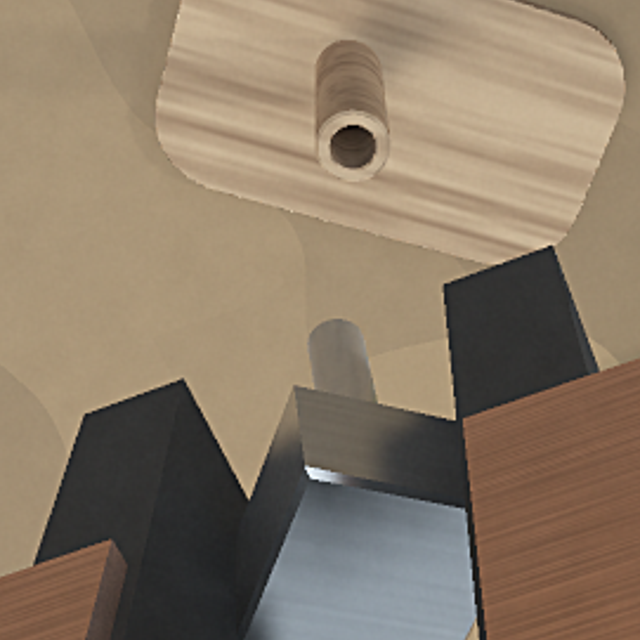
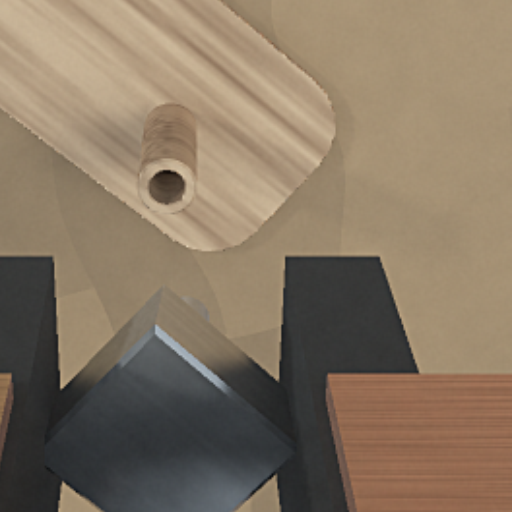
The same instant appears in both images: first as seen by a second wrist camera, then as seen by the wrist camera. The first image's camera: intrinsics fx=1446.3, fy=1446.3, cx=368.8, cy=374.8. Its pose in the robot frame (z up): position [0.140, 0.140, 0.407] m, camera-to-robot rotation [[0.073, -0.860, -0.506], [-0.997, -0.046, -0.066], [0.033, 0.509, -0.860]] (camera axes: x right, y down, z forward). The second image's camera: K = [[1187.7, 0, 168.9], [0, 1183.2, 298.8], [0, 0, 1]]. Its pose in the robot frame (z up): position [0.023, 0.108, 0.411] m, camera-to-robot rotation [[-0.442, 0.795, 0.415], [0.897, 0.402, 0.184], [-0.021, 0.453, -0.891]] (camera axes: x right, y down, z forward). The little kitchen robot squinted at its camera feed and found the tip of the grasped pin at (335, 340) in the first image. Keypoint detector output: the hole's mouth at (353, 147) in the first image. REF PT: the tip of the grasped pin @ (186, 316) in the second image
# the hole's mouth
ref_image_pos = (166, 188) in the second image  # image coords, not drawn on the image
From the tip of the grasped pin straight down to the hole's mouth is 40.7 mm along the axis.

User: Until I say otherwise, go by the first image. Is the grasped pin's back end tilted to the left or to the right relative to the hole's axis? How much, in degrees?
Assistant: 5 degrees right
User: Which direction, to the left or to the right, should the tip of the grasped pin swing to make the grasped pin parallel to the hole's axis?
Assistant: right
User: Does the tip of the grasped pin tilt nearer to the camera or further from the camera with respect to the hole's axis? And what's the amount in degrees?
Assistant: 4 degrees nearer
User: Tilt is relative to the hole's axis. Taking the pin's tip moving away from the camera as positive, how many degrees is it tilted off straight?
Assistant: -4°
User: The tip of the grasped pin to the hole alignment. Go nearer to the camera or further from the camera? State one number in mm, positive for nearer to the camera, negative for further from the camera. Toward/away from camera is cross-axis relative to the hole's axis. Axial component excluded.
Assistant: 1.9
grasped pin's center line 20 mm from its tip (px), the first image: (361, 481)
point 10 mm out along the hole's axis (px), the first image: (355, 183)
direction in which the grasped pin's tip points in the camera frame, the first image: [-0.12, -0.57, 0.82]
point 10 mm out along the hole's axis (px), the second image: (165, 215)
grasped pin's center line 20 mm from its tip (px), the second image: (173, 395)
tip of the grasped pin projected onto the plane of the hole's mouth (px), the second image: (188, 182)
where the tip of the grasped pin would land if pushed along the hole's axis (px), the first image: (330, 164)
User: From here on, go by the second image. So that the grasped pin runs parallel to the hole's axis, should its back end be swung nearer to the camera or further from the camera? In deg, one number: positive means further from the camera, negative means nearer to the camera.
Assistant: 6
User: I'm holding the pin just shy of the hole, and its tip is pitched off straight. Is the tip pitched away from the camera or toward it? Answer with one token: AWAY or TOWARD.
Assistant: AWAY
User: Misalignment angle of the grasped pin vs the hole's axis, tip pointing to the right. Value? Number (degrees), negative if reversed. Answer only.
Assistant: 3
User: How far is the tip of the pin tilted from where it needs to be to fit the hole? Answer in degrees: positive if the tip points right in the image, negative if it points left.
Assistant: +3°
